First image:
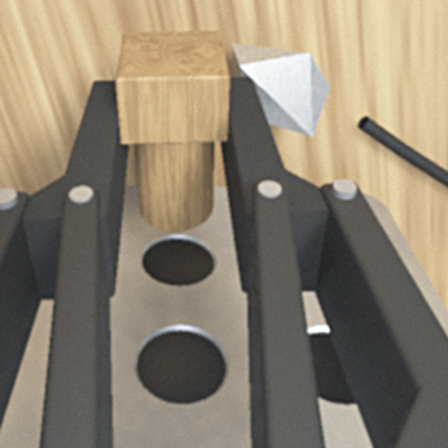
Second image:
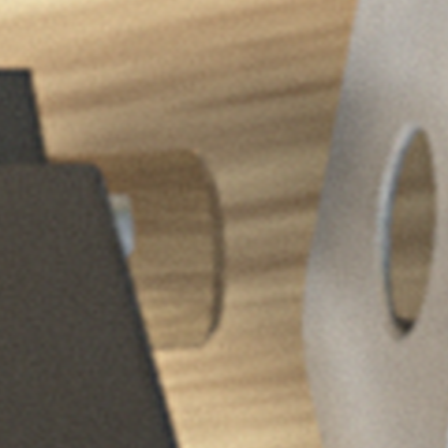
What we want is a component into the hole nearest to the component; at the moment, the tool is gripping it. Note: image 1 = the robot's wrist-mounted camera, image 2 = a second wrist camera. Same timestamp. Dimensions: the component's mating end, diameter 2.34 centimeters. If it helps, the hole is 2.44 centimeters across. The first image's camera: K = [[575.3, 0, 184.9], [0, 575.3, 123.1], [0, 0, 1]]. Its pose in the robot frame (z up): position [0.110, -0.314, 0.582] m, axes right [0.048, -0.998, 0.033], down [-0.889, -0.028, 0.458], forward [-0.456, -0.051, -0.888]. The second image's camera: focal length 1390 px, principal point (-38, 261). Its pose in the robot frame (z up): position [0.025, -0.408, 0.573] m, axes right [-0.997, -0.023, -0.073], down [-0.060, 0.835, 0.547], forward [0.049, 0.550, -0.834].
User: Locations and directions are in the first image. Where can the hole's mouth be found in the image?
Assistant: (178, 258)
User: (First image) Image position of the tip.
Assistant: (176, 209)
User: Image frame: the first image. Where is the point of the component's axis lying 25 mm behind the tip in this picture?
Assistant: (174, 144)
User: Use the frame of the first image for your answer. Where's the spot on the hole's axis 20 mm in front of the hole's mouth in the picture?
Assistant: (180, 210)
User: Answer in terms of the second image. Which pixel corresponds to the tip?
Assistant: (208, 247)
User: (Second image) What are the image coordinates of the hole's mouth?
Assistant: (403, 231)
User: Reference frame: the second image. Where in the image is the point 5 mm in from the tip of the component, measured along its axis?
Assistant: (166, 250)
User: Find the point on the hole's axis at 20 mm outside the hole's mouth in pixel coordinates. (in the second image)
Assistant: (232, 221)
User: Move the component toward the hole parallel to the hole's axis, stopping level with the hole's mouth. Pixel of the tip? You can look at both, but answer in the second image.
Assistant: (406, 259)
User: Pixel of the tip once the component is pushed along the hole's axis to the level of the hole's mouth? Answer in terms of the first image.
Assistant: (173, 265)
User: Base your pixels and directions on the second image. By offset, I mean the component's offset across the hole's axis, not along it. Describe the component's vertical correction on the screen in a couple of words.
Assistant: Move it up
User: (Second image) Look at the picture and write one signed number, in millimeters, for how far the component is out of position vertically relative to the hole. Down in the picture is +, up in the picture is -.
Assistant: +3 mm
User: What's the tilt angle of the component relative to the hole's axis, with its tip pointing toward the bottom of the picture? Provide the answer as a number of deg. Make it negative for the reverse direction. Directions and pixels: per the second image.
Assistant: -6
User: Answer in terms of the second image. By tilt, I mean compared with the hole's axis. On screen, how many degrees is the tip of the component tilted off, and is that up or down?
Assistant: 6°, up
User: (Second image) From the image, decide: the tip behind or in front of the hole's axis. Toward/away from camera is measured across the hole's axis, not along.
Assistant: in front
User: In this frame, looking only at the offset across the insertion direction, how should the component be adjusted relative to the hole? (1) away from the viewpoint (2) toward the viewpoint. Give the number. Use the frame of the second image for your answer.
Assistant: 1
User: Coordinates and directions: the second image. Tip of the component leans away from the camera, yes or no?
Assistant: Yes
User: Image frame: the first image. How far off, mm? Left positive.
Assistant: 2 mm
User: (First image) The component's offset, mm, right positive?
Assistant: -2 mm
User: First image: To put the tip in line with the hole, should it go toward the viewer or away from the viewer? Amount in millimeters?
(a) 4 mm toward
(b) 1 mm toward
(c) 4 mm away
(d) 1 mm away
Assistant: c
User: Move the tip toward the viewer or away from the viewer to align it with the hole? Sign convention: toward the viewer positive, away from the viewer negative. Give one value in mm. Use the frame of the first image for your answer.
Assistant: -4
